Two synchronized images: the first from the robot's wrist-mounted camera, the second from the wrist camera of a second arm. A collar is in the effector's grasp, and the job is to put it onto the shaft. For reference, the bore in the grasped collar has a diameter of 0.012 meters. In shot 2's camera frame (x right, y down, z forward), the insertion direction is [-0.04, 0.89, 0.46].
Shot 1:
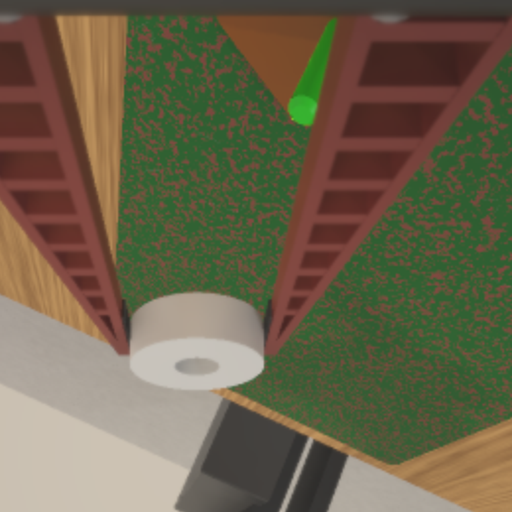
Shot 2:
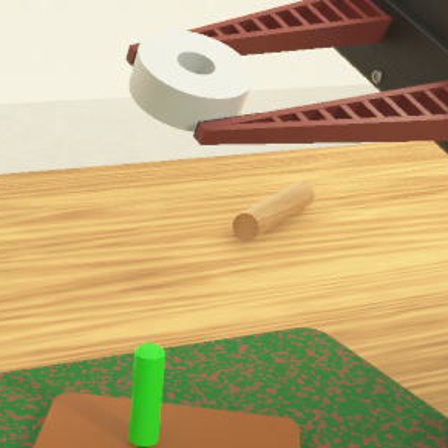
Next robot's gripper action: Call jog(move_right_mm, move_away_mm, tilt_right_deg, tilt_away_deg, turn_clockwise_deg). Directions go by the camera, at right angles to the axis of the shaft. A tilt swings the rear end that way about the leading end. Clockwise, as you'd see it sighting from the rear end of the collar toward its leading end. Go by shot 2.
jog(-4.7, -3.7, -12, 20, 0)
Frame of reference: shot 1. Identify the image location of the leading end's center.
[196, 324]
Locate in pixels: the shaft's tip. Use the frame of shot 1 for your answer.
[301, 115]
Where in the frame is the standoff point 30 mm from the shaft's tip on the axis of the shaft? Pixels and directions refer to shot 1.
[267, 188]
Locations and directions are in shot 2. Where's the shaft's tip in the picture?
[150, 347]
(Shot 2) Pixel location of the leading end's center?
[184, 97]
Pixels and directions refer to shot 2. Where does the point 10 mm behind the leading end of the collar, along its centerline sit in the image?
[194, 69]
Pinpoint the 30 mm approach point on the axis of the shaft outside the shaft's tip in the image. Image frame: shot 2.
[156, 265]
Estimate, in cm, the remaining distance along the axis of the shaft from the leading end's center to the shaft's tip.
8.36 cm
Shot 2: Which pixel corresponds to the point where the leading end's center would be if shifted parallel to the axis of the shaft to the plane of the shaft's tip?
[164, 343]
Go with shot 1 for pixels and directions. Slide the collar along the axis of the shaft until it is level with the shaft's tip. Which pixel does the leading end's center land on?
[304, 98]
